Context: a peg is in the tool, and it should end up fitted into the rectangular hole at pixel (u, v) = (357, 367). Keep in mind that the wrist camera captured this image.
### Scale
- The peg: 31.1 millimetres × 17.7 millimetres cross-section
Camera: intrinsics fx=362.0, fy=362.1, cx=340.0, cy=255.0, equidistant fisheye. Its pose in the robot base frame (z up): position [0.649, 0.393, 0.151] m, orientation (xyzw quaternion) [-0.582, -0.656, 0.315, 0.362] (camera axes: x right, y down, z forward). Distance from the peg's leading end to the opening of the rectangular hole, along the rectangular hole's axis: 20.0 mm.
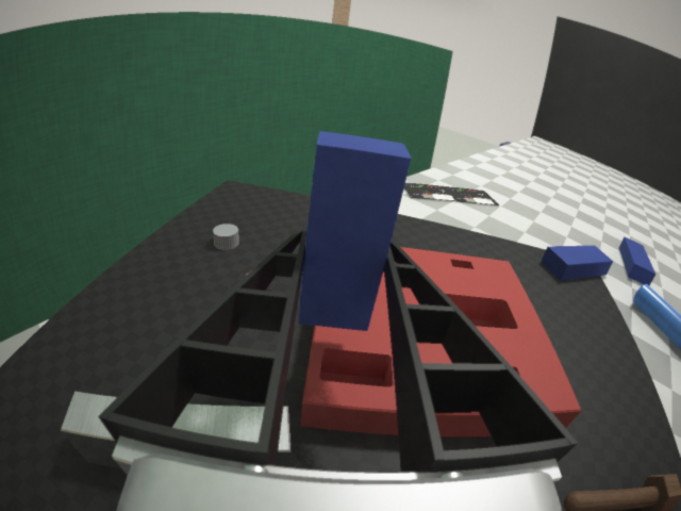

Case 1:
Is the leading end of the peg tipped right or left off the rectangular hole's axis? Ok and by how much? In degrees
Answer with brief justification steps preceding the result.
Leading end at (333, 314)
50 mm back along its center line: (350, 216)
If it were straight, that would be at (346, 215)
The difference has a component of 4.4 px right
At about 2.65 px/mm, that's 4.4 / 2.65 = 1.7 mm
Its top leans asin(1.7 / 50) = 2° that way, so its leading end points left
Final answer: 2° left

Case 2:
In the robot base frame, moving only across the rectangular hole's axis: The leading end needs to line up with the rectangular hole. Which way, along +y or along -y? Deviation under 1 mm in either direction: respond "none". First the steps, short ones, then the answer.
Move right ≈ 14.8 mm, along [0.07, 1.00, 0.00]
Move farther from the camera ≈ -12.1 mm, along [-1.00, 0.07, 0.00]
y: 14.8 × 1.0 + -12.1 × 0.07 = 14.0 mm
Final answer: +y

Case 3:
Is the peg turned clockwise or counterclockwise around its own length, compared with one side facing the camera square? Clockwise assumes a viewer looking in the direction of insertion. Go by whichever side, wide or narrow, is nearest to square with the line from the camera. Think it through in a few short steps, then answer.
Across its leading end, its midline runs from (299, 310) to (367, 317)
Square to the camera, that would run from (300, 307) to (367, 319)
So it's rolled about 5° counterclockwise
Final answer: Counterclockwise

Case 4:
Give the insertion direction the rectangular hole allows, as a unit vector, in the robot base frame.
[0.00, 0.00, -1.00]

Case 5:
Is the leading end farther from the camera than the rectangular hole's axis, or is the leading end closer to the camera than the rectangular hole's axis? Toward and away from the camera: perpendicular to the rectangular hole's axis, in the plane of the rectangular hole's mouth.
Farther

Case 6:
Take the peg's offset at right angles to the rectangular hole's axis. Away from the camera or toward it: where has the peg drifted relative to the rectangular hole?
Away from it

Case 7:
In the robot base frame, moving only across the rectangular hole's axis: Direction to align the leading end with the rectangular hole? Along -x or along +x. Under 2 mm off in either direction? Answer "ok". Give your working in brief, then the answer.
Move right ≈ 14.8 mm, along [0.07, 1.00, 0.00]
Move farther from the camera ≈ -12.1 mm, along [-1.00, 0.07, 0.00]
x: 14.8 × 0.07 + -12.1 × -1.0 = 13.1 mm
Final answer: +x

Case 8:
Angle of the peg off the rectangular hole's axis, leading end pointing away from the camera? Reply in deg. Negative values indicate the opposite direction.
1
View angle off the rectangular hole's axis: 40°
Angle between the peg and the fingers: 89°
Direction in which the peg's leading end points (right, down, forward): [-0.14, 0.82, 0.55]
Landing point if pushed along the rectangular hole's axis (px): (329, 343)
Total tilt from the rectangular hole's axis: 2°
